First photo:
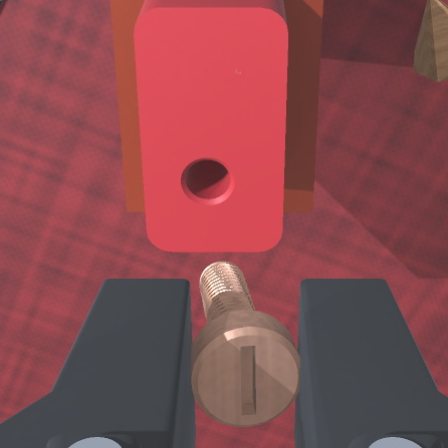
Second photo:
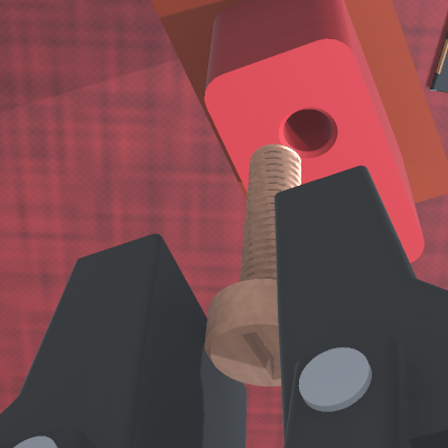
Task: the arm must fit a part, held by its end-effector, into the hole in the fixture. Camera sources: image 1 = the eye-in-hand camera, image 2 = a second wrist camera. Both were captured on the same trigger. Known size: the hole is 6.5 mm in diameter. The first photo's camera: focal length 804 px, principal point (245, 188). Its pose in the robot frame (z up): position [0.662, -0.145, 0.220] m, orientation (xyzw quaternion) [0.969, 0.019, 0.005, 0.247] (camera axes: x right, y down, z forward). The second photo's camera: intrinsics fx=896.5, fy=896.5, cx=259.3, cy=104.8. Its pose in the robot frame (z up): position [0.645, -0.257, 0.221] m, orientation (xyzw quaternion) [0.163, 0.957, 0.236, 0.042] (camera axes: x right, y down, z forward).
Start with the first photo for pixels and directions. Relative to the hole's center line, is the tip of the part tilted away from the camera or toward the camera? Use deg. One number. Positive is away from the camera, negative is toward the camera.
12
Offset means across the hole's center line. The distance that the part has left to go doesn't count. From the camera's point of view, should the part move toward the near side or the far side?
Toward the near side.
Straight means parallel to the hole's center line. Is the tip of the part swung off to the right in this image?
No.
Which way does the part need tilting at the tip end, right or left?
Right
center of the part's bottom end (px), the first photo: (221, 281)
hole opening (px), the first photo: (207, 181)
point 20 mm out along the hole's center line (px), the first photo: (201, 259)
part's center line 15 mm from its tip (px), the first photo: (235, 333)
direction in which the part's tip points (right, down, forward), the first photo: [-0.13, -0.29, 0.95]
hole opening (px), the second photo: (308, 132)
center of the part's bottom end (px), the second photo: (275, 161)
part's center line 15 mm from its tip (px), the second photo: (270, 266)
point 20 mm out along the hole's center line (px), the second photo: (316, 221)
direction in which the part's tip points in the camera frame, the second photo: [0.05, -0.66, 0.75]
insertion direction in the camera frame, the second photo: [0.00, -0.47, 0.88]
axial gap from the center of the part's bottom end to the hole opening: 15.5 mm
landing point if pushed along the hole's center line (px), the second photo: (274, 98)
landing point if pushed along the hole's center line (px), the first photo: (224, 220)
